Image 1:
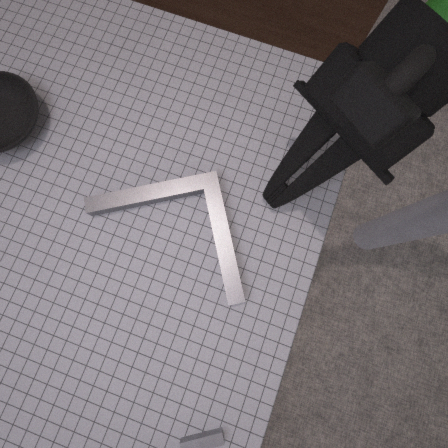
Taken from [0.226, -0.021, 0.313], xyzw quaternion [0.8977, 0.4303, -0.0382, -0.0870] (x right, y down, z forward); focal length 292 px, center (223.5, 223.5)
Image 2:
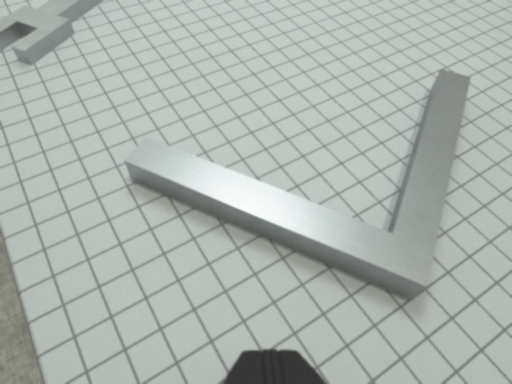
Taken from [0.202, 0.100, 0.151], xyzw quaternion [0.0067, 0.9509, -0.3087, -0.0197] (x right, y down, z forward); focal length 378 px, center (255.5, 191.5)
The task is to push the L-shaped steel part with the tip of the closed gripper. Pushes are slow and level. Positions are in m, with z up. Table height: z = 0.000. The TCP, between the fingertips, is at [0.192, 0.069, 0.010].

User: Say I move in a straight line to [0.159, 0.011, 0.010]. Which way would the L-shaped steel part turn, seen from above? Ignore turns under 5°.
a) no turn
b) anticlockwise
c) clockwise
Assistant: a
